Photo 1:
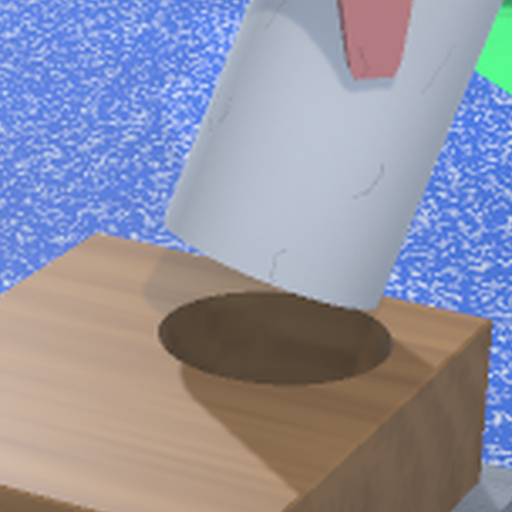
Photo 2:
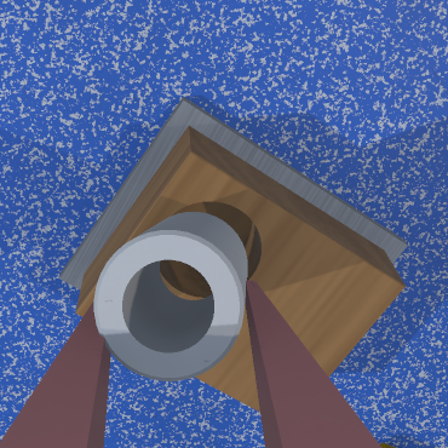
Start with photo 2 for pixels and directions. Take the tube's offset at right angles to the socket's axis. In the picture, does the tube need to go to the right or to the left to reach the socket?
It needs to go to the right.
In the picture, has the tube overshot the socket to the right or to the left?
It has overshot to the left.
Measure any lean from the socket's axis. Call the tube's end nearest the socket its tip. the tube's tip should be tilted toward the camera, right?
yes
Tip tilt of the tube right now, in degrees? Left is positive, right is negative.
-5.0°
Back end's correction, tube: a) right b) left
a
